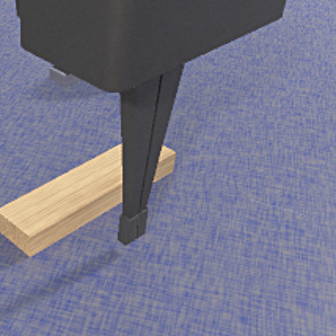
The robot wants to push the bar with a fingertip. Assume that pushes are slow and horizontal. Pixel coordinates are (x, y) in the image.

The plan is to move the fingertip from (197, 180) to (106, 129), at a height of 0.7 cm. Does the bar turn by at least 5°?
Yes.
